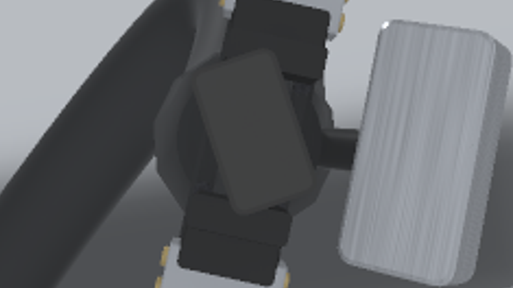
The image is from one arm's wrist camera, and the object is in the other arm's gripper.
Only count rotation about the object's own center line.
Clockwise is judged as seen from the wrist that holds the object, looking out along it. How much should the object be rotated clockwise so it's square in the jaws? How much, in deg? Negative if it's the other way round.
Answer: -31
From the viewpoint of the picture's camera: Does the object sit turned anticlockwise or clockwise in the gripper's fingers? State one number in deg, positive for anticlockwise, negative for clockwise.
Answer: 31
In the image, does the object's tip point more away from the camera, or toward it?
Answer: Toward
